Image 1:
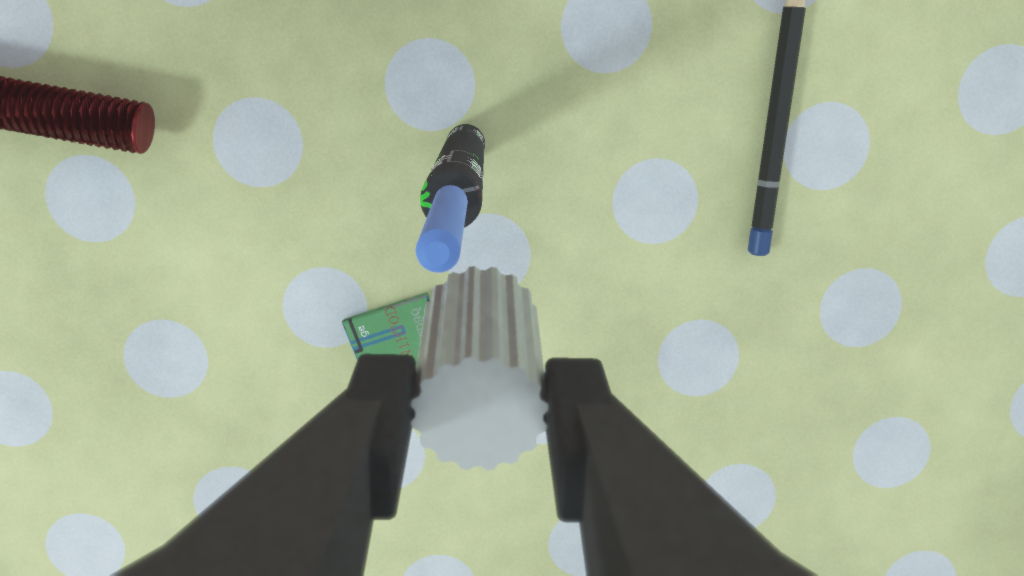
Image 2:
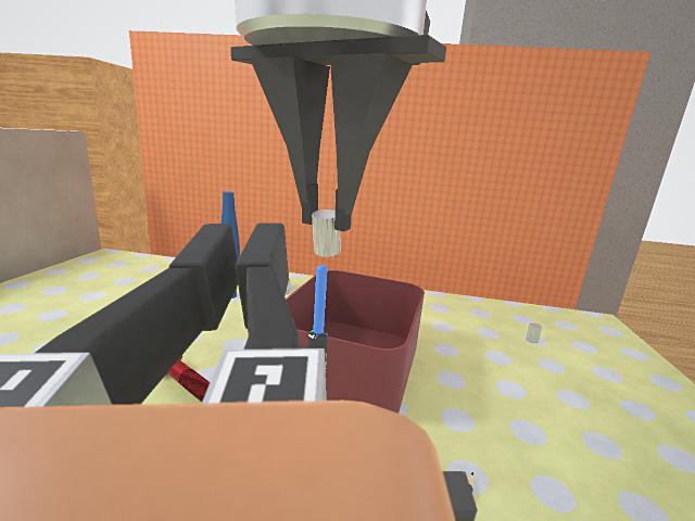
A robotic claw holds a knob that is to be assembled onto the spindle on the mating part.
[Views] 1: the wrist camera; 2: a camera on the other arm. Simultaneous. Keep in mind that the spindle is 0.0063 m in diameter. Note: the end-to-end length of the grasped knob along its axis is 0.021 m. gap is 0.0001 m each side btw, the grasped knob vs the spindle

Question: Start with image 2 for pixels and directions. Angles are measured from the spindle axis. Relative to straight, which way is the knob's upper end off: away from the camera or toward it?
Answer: Its upper end is off toward the camera.
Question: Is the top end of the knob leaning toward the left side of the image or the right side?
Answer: Left side
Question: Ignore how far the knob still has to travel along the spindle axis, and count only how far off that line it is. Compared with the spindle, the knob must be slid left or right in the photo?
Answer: Left
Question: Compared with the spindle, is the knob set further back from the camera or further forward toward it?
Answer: Further forward
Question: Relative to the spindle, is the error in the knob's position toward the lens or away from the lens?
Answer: Toward the lens
